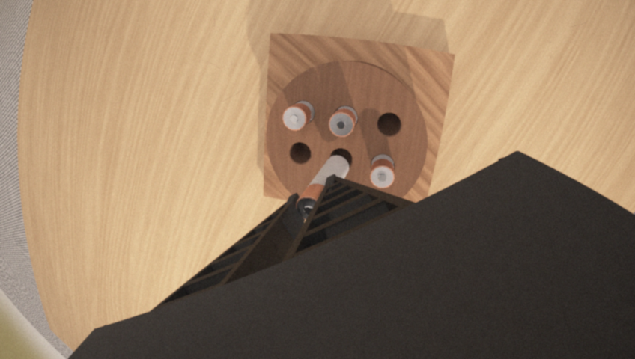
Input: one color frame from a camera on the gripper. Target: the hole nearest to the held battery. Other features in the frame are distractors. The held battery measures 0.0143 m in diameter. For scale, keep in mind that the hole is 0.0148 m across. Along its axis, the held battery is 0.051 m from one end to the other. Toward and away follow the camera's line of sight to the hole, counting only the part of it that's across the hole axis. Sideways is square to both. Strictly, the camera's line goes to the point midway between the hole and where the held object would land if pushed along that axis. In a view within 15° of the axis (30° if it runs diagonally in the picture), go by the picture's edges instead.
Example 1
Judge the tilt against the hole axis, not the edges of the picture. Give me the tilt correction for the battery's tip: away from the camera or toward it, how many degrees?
Away from the camera, 8°
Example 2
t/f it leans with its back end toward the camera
false
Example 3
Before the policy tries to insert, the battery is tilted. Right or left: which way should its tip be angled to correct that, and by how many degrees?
Left, 5 degrees
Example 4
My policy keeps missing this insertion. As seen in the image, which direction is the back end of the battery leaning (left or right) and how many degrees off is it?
Left, 5 degrees
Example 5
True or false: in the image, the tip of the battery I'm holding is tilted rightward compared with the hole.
True
